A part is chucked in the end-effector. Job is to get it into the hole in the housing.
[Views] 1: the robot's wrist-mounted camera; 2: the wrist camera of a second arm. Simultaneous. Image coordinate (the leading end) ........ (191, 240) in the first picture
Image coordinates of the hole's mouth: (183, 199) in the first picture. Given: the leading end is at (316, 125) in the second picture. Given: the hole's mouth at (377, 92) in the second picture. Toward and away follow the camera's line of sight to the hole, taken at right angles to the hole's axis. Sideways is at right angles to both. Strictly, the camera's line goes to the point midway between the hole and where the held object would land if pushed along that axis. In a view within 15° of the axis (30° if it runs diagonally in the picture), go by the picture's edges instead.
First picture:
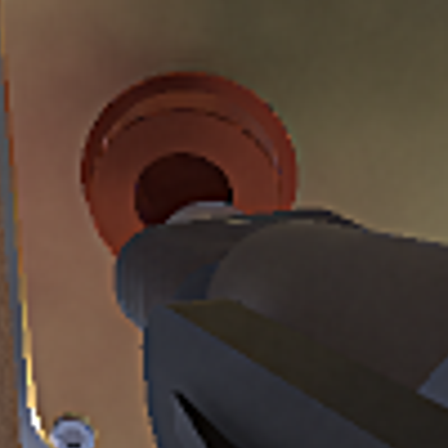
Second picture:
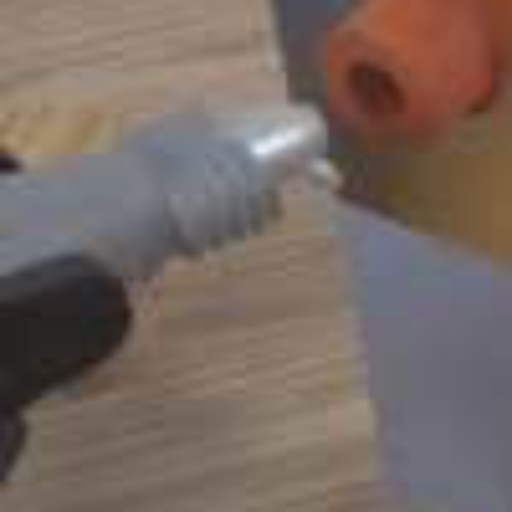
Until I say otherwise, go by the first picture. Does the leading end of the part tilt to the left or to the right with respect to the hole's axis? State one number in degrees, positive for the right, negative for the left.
-21.6

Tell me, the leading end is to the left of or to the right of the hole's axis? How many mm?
Right, 1.3 mm

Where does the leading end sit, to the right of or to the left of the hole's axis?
Right

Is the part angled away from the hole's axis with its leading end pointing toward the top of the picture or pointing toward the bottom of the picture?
Down

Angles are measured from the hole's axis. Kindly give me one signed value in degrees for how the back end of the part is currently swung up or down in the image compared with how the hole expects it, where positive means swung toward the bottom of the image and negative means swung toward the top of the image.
-2.0°

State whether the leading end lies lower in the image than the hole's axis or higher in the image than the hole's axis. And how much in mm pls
Lower, 1.6 mm

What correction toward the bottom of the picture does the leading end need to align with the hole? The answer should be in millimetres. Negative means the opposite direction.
-1.6

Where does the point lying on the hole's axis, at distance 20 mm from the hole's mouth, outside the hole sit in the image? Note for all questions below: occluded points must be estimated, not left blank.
(176, 245)

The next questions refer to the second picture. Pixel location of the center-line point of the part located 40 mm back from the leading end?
(29, 252)

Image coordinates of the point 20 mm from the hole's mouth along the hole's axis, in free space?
(283, 174)

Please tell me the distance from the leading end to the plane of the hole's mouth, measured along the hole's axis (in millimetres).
11.3 mm

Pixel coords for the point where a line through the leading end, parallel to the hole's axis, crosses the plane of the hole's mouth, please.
(369, 80)

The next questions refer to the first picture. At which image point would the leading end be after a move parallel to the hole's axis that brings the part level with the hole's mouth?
(194, 214)
